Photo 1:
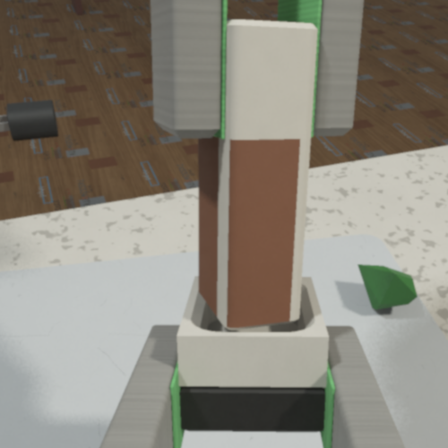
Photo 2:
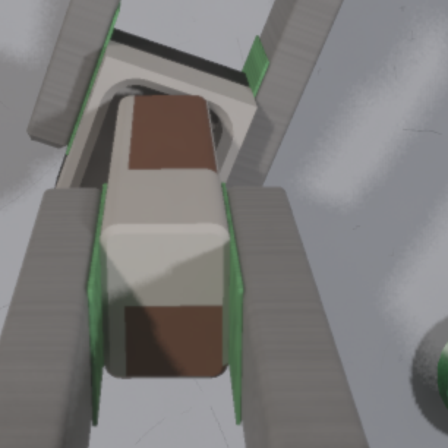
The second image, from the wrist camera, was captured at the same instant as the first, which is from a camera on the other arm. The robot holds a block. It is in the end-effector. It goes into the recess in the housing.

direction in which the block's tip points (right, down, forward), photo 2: [0.01, -0.28, 0.96]
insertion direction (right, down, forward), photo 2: [-0.01, -0.31, 0.95]
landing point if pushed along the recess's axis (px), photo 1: (246, 309)
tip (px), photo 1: (246, 306)
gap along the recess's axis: 1 mm
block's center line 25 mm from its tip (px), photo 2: (164, 202)
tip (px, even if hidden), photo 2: (163, 151)
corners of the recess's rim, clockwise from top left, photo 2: (118, 80), (231, 118), (179, 246), (71, 211)
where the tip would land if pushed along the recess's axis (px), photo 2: (163, 150)
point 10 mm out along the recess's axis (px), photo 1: (253, 262)
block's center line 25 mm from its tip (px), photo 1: (249, 200)
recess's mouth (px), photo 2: (149, 165)
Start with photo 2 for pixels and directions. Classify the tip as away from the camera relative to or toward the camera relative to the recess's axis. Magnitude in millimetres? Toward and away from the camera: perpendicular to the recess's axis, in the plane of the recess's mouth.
3 mm toward
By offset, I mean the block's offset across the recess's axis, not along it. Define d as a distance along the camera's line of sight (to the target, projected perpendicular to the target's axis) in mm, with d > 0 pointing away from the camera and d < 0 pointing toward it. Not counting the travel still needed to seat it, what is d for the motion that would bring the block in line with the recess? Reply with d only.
3
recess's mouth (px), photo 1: (252, 302)
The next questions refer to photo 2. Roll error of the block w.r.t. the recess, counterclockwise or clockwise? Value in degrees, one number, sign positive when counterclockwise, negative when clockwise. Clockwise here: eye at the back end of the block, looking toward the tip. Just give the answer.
20
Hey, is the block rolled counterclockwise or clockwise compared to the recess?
counterclockwise
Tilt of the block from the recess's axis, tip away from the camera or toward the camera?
away
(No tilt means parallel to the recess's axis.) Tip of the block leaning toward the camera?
No
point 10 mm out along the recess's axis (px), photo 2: (150, 186)
